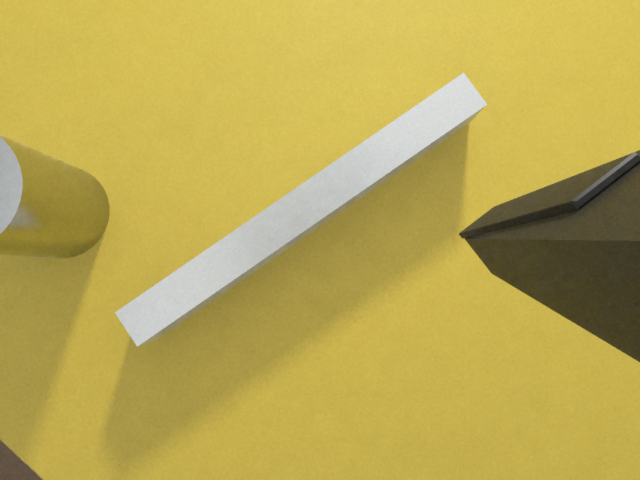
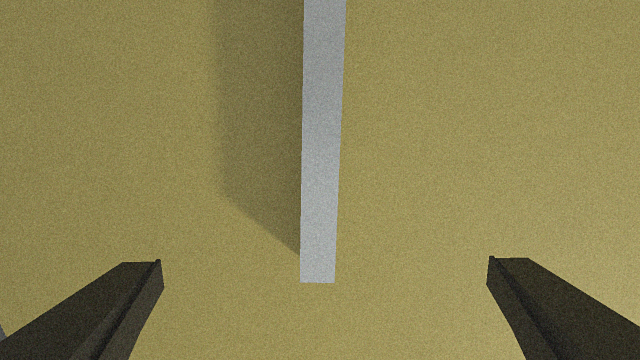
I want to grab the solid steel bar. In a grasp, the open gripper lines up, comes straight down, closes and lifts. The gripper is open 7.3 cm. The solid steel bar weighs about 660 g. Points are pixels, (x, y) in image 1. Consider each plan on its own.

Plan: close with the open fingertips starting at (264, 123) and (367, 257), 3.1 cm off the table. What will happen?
The fingers miss it, and close on air.

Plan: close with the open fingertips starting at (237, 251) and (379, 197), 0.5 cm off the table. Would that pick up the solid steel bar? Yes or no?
No

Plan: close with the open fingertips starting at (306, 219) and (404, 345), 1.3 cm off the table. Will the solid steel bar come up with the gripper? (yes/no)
no

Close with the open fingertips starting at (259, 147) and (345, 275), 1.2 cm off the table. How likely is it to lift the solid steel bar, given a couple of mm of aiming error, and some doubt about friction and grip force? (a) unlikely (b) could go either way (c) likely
c

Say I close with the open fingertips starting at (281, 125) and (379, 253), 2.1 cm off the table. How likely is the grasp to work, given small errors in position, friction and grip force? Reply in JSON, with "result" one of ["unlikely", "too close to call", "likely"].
{"result": "likely"}
